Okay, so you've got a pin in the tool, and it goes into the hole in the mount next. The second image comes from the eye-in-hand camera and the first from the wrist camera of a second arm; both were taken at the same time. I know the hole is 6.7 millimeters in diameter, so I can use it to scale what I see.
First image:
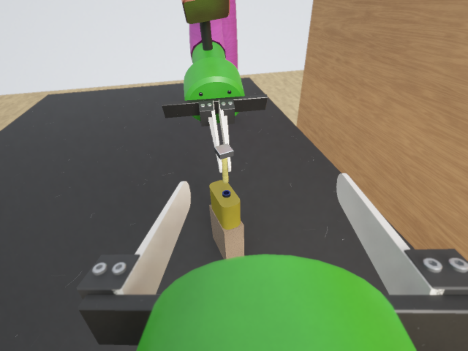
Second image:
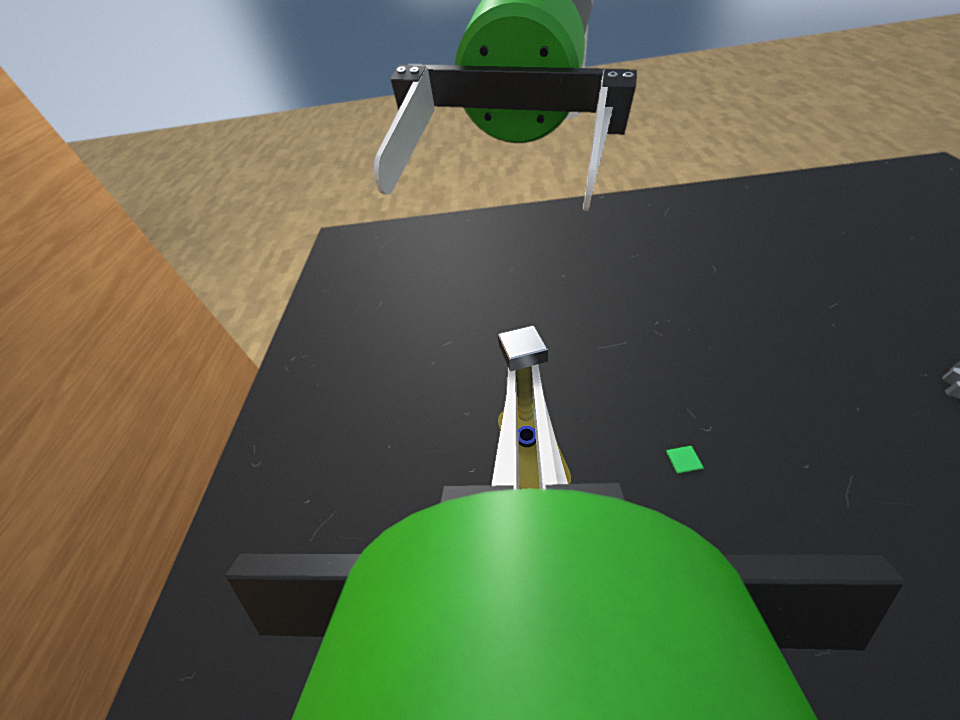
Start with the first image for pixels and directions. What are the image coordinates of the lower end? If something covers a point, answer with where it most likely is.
[225, 181]

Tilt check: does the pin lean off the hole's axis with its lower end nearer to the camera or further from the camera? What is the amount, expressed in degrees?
further, 5.6°

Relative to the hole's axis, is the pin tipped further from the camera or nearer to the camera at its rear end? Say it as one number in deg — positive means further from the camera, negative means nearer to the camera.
-5.6

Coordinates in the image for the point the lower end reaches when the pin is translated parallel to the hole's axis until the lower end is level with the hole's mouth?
[226, 192]

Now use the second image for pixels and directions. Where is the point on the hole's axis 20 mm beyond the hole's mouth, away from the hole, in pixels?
[525, 411]

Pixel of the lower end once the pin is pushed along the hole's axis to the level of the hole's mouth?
[526, 434]

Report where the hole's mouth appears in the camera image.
[526, 434]

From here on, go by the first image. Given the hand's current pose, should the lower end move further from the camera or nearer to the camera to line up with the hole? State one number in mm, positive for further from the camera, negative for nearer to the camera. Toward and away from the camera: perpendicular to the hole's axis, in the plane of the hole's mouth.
0.0

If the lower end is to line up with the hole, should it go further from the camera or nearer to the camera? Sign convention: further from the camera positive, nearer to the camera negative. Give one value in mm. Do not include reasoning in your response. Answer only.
0.0

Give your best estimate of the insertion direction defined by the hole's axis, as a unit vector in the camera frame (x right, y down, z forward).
[0.03, 0.81, 0.59]

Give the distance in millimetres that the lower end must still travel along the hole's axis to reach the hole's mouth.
16.4 mm

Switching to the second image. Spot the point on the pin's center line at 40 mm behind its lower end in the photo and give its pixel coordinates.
[522, 351]

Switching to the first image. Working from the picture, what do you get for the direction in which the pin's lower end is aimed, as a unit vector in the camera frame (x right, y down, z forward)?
[0.02, 0.74, 0.67]

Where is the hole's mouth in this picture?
[226, 192]

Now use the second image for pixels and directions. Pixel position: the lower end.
[525, 416]

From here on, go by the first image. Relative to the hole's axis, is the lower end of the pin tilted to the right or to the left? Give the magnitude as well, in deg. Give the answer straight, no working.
left, 0.3°

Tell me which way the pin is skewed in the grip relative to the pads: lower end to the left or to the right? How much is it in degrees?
right, 0.2°

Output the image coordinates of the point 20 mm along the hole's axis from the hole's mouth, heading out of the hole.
[225, 179]
